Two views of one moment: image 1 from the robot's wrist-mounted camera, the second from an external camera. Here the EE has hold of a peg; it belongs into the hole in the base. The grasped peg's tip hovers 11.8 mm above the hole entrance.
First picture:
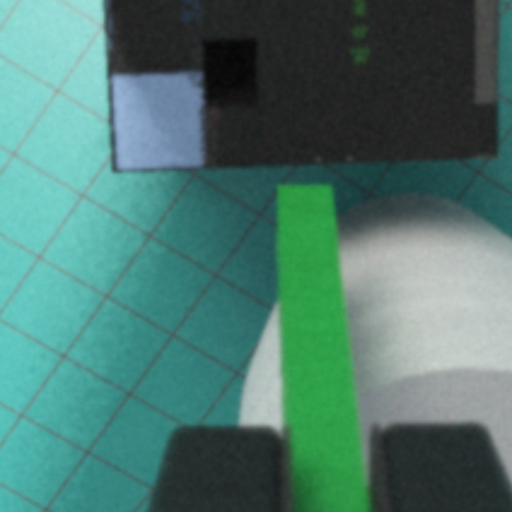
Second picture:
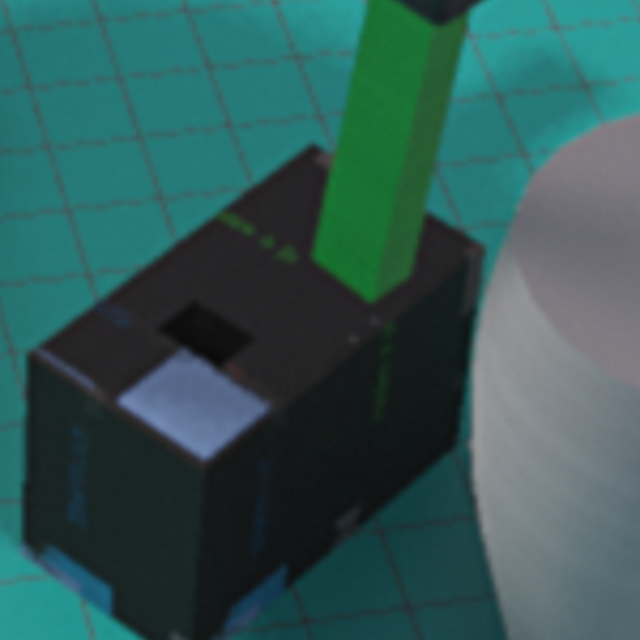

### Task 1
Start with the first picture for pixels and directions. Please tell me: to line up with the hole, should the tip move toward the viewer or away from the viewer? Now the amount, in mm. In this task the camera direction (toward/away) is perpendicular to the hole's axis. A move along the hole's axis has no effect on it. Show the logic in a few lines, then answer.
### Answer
The first picture: tip at (303, 215), hole at (230, 73)
The second picture: tip at (360, 270), hole at (206, 334)
Let g be the gap along the axis, d the offset away from the first picture's camera, and s the offset to the right in the first picture
s ≈ 8.3 mm
In the first picture it looks 14.7 mm out along the axis: 0.32 g + 0.94 d - 0.08 s = 14.7
In the second picture it looks 7.5 mm out along the axis: 0.72 g - 0.44 d + 0.53 s = 7.5
Solving: g = 11.8 mm, d = 12.3 mm
Answer: 12.3 mm toward
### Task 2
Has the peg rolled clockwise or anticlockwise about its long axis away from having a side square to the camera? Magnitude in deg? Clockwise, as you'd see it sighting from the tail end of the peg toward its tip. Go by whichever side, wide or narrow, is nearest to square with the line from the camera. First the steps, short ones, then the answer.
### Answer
Across its tip, its midline runs from (282, 215) to (325, 215)
Square to the camera, that would run from (282, 217) to (325, 213)
So it's rolled about 5° clockwise
Answer: 5 deg clockwise
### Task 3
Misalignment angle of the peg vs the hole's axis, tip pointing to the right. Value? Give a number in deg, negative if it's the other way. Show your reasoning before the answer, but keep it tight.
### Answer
Tip at (303, 215)
30 mm back along its center line: (316, 388)
If it were straight, that would be at (311, 363)
The difference has a component of 4.8 px to the right
At about 11.51 px/mm, that's 4.8 / 11.51 = 0.4 mm
Its tail end leans asin(0.4 / 30) = 1° that way, so its tip points to the left
Answer: -1
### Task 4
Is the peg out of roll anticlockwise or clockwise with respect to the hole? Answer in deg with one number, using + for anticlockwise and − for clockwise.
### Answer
-3
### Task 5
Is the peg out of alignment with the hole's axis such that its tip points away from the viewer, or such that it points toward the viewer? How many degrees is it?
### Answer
5 deg toward
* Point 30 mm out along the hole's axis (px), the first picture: (220, 178)
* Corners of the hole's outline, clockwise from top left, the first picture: (202, 39), (256, 37), (258, 106), (204, 108)
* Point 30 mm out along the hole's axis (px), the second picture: (223, 110)
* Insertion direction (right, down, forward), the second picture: [-0.03, 0.75, 0.66]
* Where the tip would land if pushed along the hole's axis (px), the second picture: (350, 355)
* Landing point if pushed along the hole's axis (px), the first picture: (301, 172)
